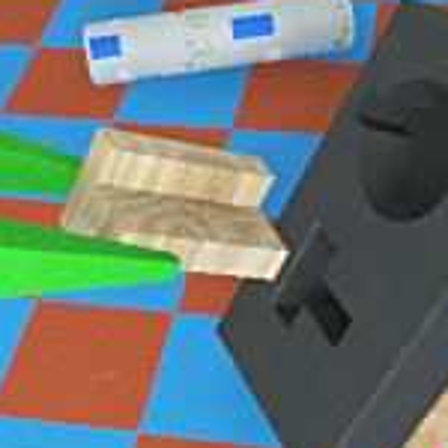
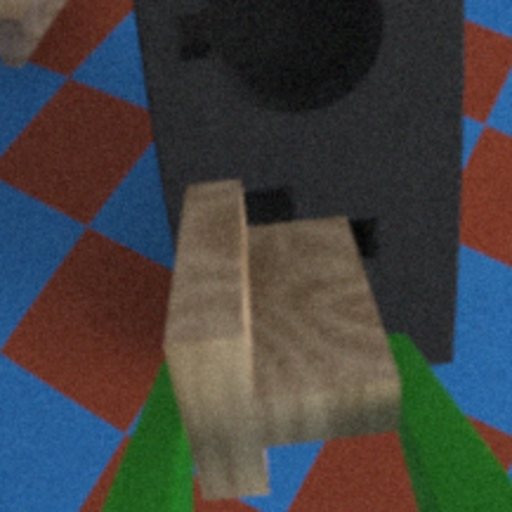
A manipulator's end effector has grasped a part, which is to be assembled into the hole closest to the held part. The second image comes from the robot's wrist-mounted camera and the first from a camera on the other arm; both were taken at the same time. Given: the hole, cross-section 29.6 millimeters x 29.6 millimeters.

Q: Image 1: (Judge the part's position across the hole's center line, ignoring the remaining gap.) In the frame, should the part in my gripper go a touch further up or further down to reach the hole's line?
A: down
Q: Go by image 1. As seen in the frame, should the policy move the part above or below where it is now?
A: Below
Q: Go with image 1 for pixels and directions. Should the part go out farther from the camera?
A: Yes
